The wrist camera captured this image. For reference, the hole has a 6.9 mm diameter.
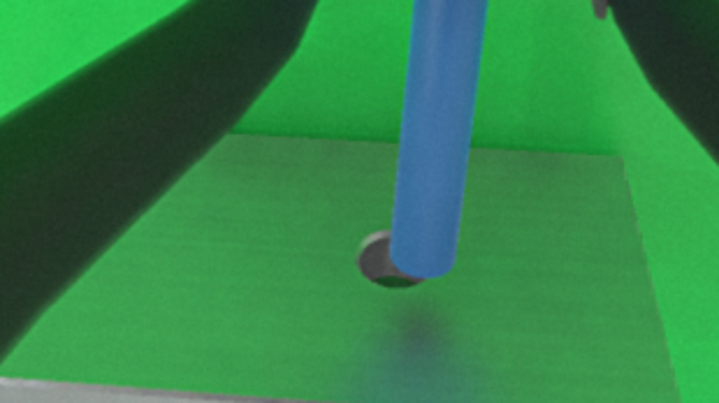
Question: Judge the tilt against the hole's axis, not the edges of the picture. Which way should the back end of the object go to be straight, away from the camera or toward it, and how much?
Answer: Toward the camera, 3 degrees.
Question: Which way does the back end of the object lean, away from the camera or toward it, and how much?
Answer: Away from the camera, 3 degrees.
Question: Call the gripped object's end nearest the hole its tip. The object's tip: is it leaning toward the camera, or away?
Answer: toward
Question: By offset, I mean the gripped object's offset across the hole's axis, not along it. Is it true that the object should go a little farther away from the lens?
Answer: Yes
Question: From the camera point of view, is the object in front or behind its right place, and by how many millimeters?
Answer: In front, 5 mm
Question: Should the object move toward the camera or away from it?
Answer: away
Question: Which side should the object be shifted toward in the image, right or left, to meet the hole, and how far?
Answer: Left, 2 mm
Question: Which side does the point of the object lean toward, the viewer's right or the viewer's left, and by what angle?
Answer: The viewer's left, 2°
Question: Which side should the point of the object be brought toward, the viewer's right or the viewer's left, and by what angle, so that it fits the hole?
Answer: The viewer's right, 2°
